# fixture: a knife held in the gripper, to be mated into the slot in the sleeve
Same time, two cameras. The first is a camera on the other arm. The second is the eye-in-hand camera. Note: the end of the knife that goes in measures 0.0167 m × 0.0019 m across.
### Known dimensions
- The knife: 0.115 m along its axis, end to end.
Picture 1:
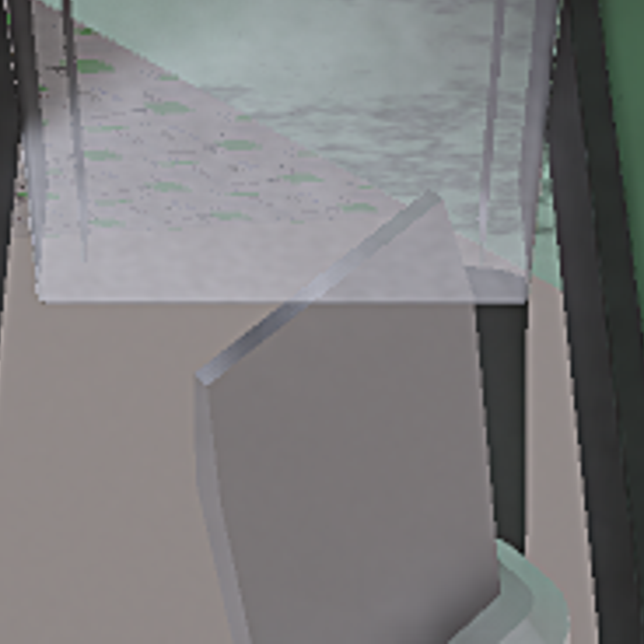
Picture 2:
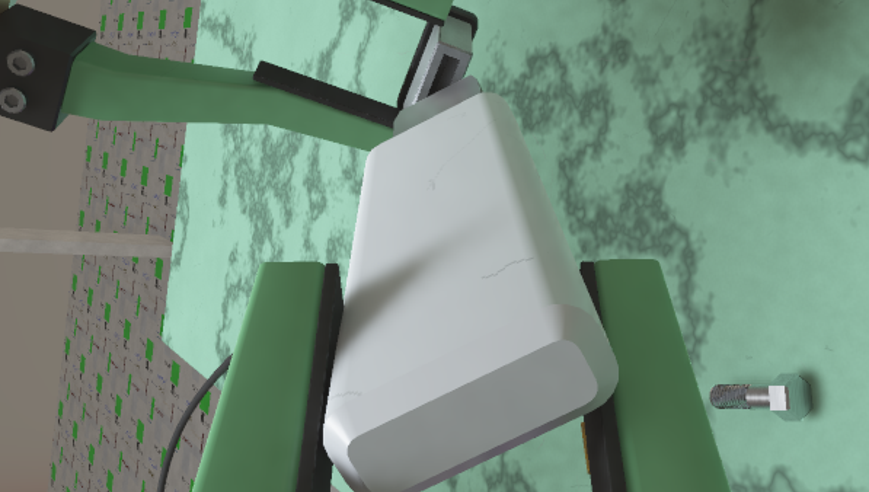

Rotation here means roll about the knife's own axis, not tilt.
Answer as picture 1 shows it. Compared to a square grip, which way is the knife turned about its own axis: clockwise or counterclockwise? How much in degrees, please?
Clockwise, 27 degrees
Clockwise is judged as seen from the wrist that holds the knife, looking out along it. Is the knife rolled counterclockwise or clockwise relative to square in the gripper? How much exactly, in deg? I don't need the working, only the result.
Counterclockwise, 27 degrees
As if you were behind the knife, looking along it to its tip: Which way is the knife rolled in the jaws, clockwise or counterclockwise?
Counterclockwise
